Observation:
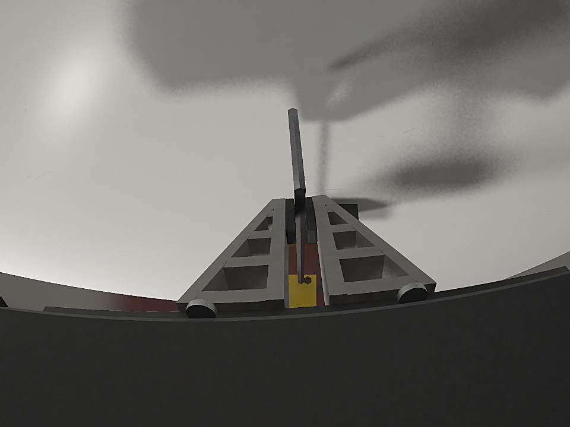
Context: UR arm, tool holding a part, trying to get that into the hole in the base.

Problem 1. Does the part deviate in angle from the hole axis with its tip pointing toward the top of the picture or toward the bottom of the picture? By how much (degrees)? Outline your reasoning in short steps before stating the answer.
Tip at x=300, y=280
50 mm back along its center line: x=300, y=234
If it were straight, that would be at x=297, y=247
The difference has a component of 13.1 px toward the top of the picture
At about 2.91 px/mm, that's 13.1 / 2.91 = 4.5 mm
Its tail end leans asin(4.5 / 50) = 5° that way, so its tip points toward the bottom of the picture
So: 5° down

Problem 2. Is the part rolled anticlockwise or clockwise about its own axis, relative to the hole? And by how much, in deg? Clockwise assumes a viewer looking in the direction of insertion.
Can't tell exactly from this view: somewhere between 7° clockwise and 28° anticlockwise. I'd look again from closer, or from another side.

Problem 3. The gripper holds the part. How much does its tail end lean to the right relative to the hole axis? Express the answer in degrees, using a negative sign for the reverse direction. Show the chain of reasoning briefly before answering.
Tip at x=300, y=280
50 mm back along its center line: x=300, y=234
If it were straight, that would be at x=297, y=247
The difference has a component of 2.9 px to the right
At about 3.09 px/mm, that's 2.9 / 3.09 = 0.9 mm
Its tail end leans asin(0.9 / 50) = 1° that way, so its tip points to the left
So: 1
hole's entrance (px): x=307, y=280
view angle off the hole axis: 12°
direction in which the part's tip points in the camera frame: [0.05, 0.49, 0.87]

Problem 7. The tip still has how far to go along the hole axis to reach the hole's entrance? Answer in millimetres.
Hard to tell when looking along the axis: about 0 to 12 mm. A side view would help.
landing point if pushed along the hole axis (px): x=300, y=281
